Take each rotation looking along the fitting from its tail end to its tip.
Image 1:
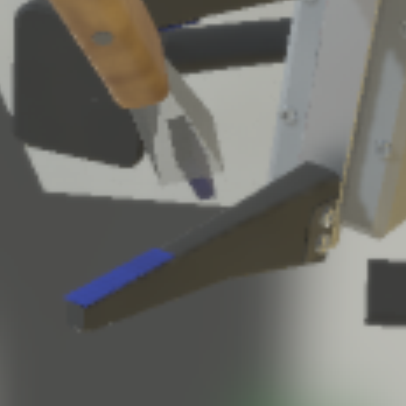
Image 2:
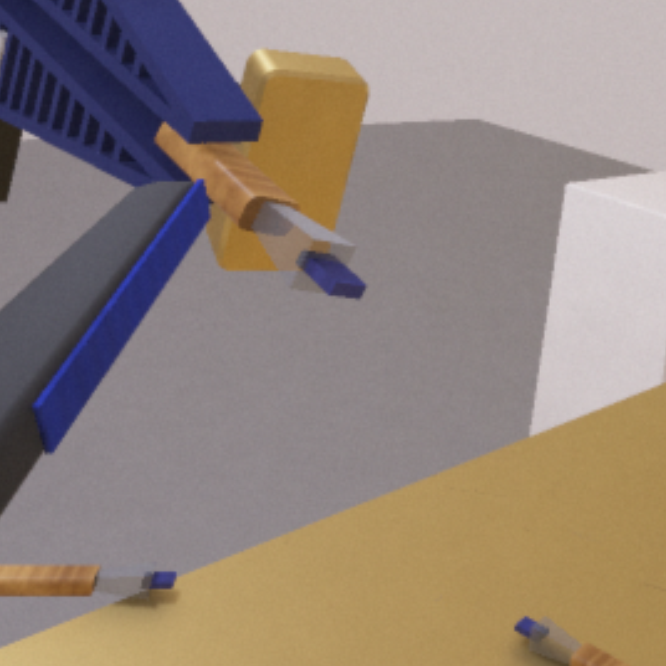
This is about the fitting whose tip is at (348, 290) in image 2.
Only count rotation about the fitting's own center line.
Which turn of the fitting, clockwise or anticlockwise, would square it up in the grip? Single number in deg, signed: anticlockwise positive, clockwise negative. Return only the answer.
-15
